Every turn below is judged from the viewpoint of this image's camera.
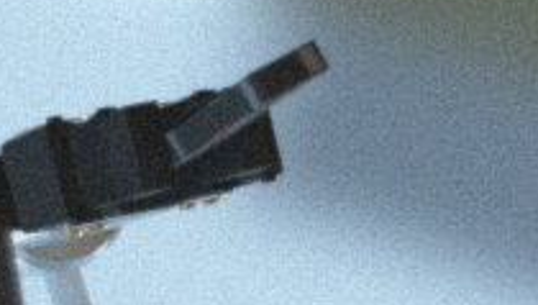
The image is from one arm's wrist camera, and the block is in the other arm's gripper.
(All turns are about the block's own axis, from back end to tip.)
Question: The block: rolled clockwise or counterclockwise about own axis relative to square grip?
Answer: counterclockwise

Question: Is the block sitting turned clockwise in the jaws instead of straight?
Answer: no
